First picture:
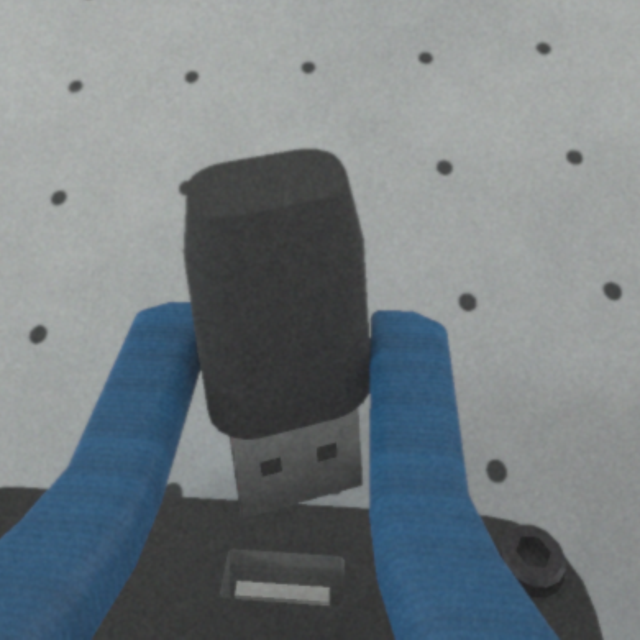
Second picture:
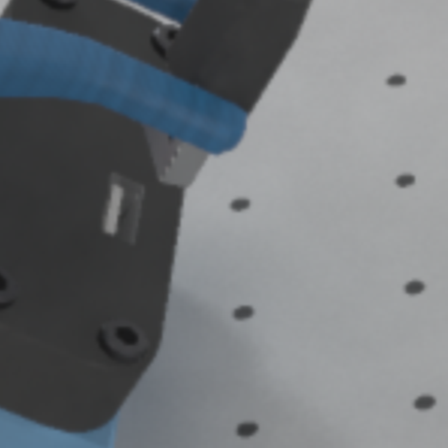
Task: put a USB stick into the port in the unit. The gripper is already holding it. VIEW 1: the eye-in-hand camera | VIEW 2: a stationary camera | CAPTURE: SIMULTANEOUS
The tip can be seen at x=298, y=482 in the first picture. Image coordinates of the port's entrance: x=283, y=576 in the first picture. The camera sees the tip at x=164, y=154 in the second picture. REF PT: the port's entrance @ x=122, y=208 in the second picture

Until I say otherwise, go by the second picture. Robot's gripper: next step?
Swing the USB stick's rear end 3° nearer to the camera, pivoting on its tip. Roll it 18° clockwise, as seen from its rear end. Shift the USB stick 0.8 mm to the left and 1.8 mm further from the camera. Then push it straight in.
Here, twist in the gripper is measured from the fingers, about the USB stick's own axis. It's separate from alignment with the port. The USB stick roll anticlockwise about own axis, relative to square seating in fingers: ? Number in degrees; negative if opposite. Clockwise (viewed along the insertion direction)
18
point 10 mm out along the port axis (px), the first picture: x=280, y=505
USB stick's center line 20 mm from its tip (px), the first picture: x=281, y=318
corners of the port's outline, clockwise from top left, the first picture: x=228, y=548, x=344, y=556, x=342, y=606, x=219, y=597
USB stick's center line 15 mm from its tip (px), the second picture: x=214, y=73
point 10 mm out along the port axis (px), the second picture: x=154, y=158
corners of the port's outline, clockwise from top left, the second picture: x=111, y=171, x=144, y=185, x=134, y=245, x=100, y=230
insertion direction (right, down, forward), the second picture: [-0.56, 0.63, 0.54]
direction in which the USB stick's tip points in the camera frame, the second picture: [-0.55, 0.67, 0.51]
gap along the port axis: 12.8 mm
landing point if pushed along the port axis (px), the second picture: x=123, y=218
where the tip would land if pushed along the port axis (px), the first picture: x=301, y=574
